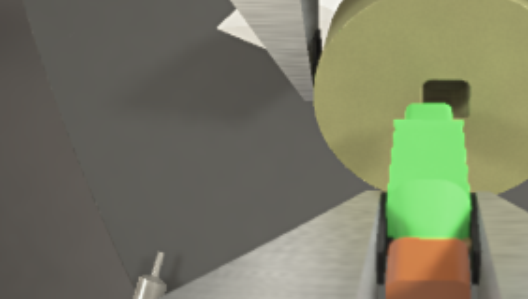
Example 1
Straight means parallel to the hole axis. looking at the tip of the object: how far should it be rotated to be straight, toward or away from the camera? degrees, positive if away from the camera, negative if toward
-9°
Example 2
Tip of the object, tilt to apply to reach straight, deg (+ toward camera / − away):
9°
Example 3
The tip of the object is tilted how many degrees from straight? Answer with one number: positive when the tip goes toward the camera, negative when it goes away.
-9°
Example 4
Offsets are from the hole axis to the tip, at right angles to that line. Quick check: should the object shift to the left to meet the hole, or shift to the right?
It should shift to the right.
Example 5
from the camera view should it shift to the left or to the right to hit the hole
to the right
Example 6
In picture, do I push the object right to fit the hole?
Yes
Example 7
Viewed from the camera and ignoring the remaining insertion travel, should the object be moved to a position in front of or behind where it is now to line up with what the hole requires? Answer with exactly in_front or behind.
in_front
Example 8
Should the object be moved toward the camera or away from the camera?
toward the camera
